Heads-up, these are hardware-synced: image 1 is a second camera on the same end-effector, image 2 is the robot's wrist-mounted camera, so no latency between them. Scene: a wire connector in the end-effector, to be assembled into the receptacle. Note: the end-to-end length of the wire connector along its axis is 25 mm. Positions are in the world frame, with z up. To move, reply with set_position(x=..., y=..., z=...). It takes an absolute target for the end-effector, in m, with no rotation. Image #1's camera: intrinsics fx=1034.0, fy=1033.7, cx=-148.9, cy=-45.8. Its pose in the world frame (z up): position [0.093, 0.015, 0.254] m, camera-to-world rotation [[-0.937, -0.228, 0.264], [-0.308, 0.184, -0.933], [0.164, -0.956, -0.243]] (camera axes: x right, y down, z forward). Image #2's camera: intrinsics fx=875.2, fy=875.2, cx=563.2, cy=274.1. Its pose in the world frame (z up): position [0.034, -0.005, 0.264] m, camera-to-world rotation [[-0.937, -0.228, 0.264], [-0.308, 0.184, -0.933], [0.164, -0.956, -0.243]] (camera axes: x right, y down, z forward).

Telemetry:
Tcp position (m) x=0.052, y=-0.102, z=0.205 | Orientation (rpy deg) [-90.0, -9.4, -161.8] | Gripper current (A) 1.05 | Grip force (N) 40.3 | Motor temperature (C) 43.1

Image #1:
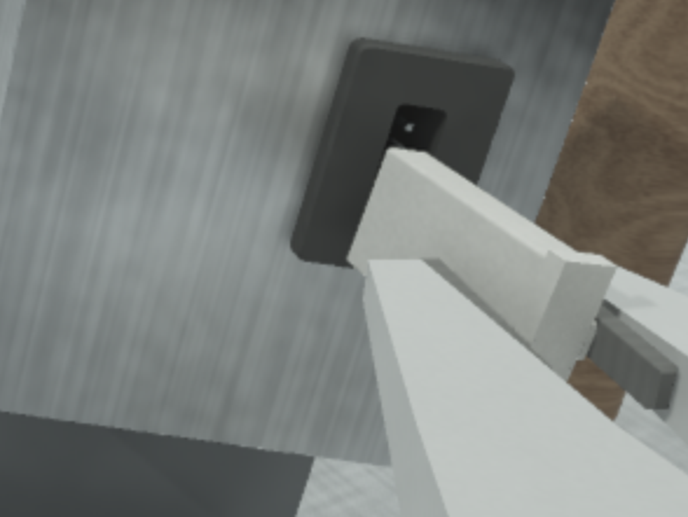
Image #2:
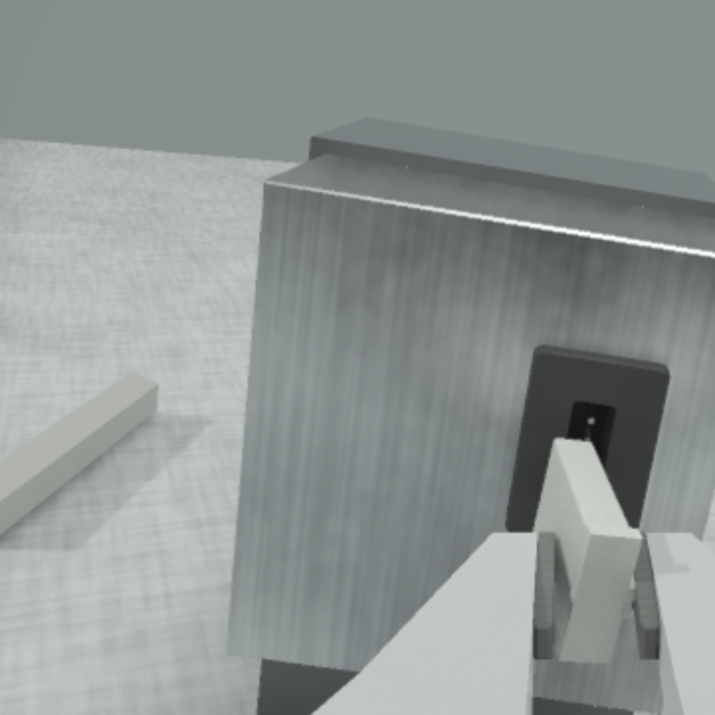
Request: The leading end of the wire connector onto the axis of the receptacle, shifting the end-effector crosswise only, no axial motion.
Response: set_position(x=0.049, y=-0.103, z=0.209)

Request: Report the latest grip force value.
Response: 40.3 N
